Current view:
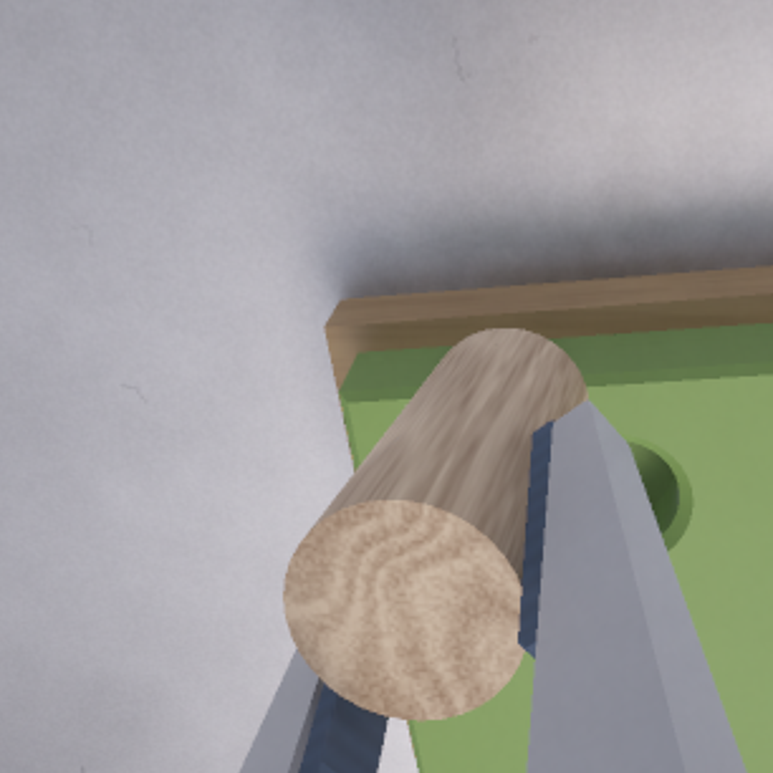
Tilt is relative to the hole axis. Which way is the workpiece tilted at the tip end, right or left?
Right
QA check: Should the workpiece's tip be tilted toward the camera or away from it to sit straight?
The tip should be tilted 7.1° toward the camera.
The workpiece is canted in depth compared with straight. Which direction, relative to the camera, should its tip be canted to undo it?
Toward the camera
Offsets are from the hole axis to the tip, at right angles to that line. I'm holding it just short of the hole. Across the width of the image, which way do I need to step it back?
To the right.
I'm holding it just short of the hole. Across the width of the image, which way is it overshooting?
To the left.
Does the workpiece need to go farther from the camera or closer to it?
Farther from the camera, by 22.7 mm.
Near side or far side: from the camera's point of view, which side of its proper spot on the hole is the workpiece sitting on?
Near side
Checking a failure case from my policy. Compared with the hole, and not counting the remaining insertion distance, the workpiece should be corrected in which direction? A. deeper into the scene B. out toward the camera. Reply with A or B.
A
